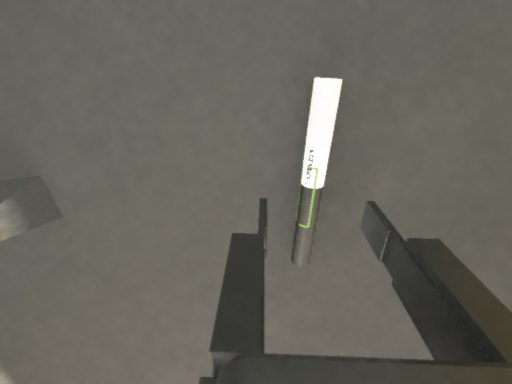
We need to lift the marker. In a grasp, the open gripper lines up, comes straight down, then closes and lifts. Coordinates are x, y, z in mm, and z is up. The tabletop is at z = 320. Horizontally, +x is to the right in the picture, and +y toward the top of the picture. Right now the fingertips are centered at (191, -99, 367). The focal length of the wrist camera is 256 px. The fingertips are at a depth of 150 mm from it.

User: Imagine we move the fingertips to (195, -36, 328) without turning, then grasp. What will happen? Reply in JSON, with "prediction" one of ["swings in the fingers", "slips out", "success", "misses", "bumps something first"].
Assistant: {"prediction": "success"}

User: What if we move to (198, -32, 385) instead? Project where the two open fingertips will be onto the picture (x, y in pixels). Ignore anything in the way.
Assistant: (285, 94) and (426, 96)

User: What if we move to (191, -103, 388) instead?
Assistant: (266, 239) and (375, 242)
